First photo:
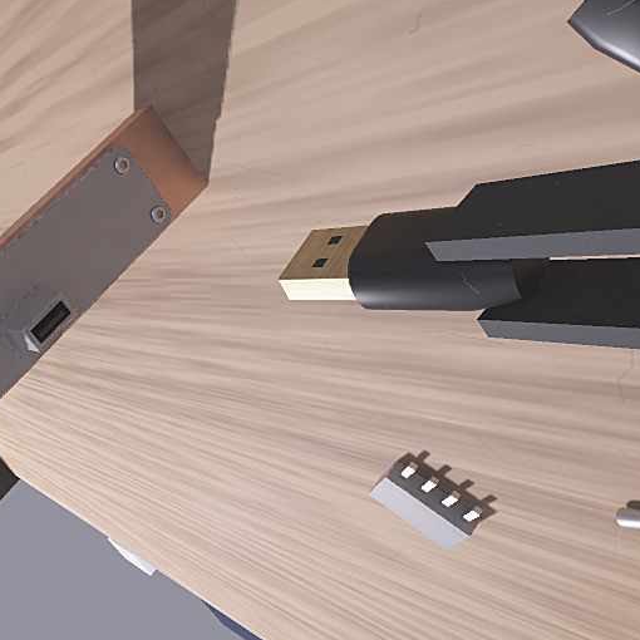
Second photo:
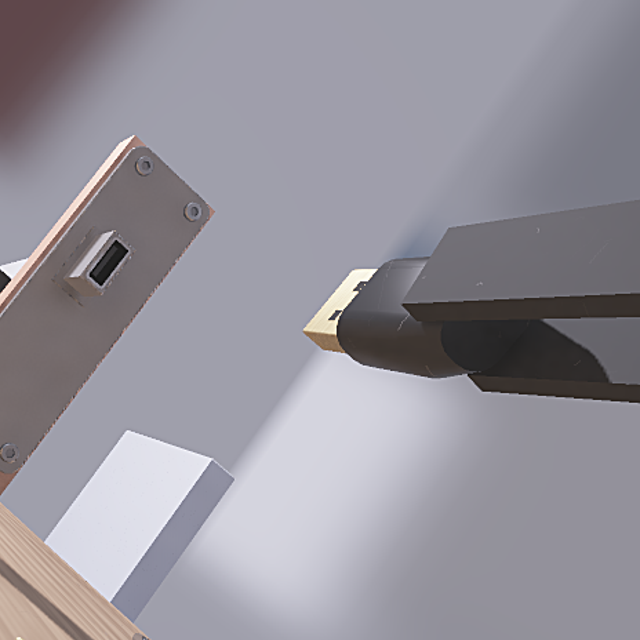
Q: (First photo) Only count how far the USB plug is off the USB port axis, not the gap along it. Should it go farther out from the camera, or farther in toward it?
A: Farther in toward the camera, 2.1 mm.

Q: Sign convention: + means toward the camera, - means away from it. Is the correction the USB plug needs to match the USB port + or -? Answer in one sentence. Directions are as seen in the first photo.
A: The correction is +.

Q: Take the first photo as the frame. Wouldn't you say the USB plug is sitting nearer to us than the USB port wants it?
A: No

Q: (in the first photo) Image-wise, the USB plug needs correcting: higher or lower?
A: Lower

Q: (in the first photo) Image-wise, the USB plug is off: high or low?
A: High

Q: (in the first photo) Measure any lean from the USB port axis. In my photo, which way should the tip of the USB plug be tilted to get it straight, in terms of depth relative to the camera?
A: Away from the camera

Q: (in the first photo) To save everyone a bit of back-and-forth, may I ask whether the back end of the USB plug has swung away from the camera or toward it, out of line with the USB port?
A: Away
